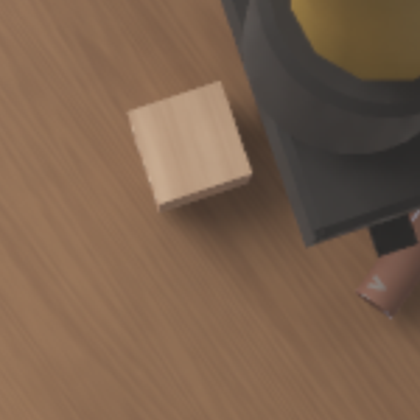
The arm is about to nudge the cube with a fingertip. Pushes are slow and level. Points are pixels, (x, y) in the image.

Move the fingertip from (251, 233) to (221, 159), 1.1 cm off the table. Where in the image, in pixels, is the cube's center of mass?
(189, 148)

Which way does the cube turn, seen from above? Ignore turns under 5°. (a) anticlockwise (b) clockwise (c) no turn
a
